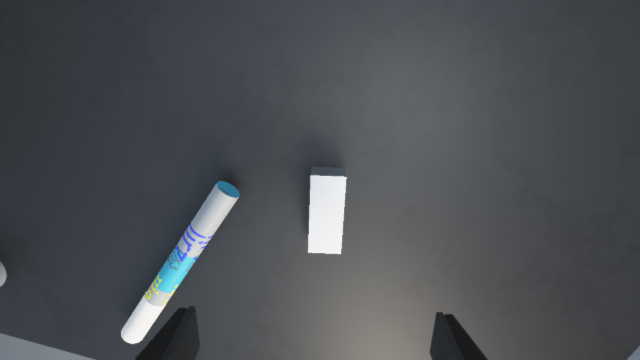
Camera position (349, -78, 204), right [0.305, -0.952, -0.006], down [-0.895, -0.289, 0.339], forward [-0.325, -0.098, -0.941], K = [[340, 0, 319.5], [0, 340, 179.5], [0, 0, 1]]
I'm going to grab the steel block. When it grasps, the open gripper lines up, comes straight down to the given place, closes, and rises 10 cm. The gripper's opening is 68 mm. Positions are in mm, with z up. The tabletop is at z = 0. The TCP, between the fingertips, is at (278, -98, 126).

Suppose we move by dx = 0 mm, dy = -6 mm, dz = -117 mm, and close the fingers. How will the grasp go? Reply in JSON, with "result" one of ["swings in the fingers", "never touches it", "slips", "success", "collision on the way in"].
{"result": "success"}

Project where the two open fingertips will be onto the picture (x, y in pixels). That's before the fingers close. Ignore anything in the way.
(273, 188) and (383, 190)

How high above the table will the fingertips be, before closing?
9 mm

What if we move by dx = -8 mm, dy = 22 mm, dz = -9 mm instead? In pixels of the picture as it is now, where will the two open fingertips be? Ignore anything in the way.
(134, 307) and (348, 312)

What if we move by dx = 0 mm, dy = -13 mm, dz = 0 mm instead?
(242, 337) and (473, 342)

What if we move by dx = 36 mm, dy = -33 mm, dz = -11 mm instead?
(343, 233) and (573, 238)

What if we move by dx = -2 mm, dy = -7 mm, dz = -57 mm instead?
(255, 238) and (405, 241)

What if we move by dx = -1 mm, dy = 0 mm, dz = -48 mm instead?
(236, 244) and (397, 248)
